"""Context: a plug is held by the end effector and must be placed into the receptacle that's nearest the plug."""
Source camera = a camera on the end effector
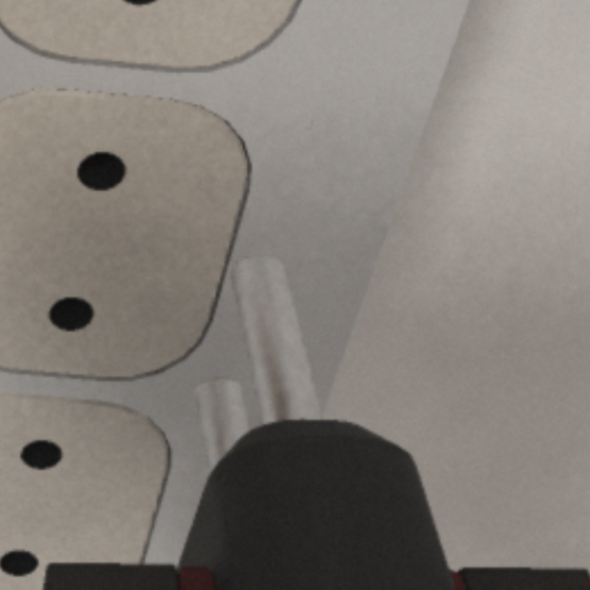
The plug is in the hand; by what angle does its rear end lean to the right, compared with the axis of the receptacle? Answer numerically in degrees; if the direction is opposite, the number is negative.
-3
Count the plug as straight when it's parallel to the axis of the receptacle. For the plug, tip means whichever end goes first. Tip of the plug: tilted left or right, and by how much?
Right by 3°
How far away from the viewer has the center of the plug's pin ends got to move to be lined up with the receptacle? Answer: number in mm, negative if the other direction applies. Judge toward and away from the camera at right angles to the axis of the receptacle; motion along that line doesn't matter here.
3
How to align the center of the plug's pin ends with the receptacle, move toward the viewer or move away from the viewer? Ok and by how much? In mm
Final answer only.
away, 3 mm
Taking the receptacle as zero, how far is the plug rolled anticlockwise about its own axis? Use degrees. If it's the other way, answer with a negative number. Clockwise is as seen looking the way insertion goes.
5
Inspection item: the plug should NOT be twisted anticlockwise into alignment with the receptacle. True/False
True
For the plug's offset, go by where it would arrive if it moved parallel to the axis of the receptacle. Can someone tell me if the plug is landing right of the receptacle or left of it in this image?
It's landing right of it.
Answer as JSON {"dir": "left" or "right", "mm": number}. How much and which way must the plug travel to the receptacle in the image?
{"dir": "left", "mm": 12}
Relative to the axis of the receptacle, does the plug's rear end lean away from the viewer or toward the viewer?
away
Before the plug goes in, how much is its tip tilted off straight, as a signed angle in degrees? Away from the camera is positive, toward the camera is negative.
-13°
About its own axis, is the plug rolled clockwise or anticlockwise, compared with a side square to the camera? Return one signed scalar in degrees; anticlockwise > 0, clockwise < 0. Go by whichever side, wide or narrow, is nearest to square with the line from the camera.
-16
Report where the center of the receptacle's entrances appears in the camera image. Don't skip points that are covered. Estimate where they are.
[85, 245]
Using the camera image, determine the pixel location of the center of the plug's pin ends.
[235, 330]
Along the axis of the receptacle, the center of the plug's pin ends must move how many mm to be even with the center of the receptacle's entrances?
18 mm
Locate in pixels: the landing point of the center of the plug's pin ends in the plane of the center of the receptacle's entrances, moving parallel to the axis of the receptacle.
[196, 200]
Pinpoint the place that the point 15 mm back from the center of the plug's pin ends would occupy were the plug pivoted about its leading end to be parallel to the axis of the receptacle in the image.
[278, 475]
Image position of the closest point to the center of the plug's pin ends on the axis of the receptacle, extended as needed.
[107, 377]
